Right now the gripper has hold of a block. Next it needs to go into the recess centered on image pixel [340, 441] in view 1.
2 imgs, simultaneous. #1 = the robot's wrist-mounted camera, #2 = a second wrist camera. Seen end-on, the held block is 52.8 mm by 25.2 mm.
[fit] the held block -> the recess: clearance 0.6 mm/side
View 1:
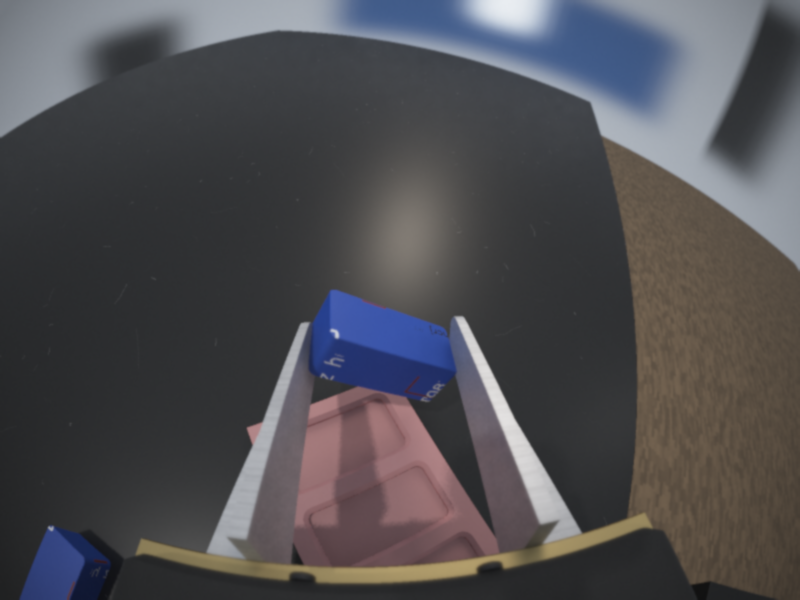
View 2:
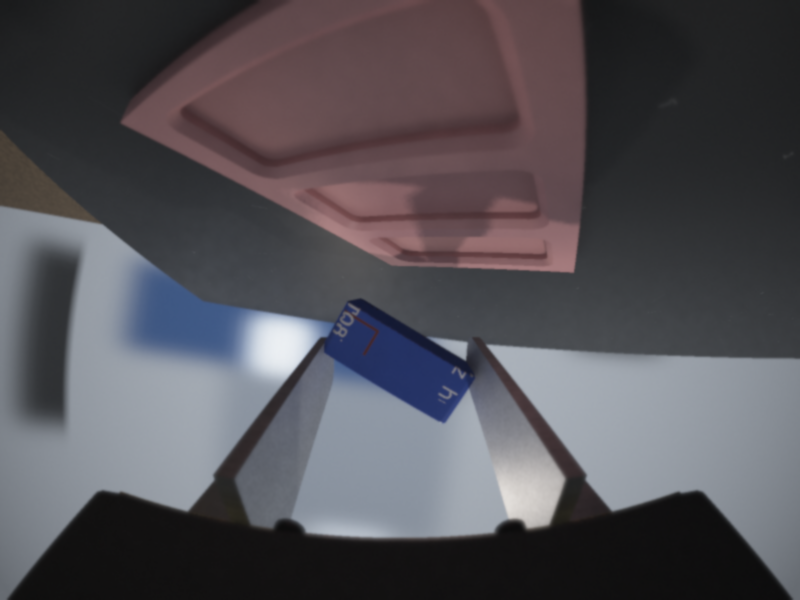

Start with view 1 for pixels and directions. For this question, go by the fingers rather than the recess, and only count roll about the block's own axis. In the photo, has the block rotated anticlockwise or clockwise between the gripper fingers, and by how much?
It has rotated 6.2° anticlockwise between the fingers.
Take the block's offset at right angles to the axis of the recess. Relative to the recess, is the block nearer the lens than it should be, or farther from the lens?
Farther
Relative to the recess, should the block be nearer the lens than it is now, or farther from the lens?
Nearer
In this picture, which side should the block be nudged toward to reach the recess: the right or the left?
It should be nudged toward the left.
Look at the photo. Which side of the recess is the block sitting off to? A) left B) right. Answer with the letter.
B
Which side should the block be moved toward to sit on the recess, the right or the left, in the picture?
left
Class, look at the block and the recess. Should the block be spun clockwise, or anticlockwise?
anticlockwise
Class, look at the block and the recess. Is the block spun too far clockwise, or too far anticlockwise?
clockwise
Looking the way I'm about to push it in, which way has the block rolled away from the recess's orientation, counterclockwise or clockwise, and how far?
Clockwise, 23.5°.
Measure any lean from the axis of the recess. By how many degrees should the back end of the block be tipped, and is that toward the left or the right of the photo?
22.4°, toward the left.
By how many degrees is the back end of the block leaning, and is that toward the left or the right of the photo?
22.4°, toward the right.
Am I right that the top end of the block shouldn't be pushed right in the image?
Yes
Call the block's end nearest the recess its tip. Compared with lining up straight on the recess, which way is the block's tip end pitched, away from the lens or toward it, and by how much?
Toward the lens, 13.9°
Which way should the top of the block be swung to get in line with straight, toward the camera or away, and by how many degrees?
Toward the camera, 13.9°
